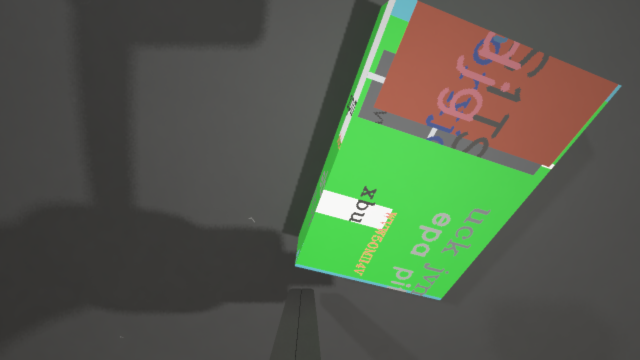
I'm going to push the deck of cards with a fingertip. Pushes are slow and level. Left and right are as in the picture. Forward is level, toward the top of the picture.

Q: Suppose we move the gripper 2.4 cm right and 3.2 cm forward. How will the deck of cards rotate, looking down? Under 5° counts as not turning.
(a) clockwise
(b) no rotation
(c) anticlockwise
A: b

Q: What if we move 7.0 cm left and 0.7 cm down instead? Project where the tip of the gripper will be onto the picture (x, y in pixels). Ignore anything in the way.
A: (157, 279)
